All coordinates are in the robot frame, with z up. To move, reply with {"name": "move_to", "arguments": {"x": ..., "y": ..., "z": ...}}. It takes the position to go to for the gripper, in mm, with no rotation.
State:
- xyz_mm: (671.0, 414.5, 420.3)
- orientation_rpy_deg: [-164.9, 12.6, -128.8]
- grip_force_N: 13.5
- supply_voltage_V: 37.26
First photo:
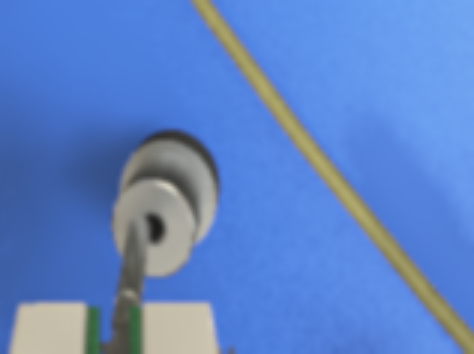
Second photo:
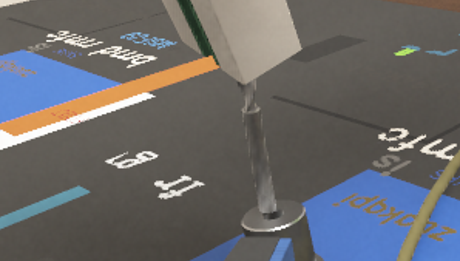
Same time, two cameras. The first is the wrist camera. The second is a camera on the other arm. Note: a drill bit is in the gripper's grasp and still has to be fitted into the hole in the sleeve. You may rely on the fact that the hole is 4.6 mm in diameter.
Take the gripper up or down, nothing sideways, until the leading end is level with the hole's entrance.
{"name": "move_to", "arguments": {"x": 671.0, "y": 414.5, "z": 419.9}}
